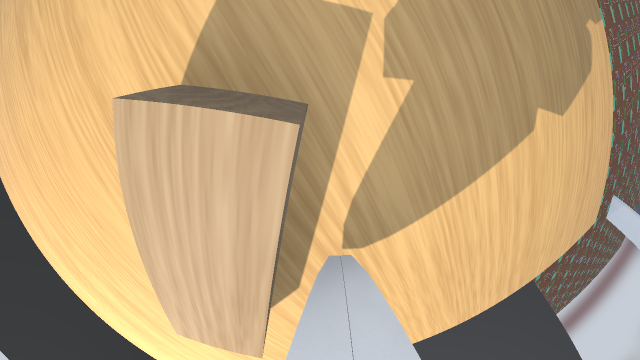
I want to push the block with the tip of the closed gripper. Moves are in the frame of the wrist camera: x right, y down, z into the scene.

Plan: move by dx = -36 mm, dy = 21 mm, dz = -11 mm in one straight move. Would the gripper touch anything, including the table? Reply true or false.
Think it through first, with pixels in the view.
Path of the gripper's tip: [339, 264] to [267, 308]
Height above the table: 11 mm to 30 mm
After 24 mm, a finger hits the block at [267, 308].
Answer: true
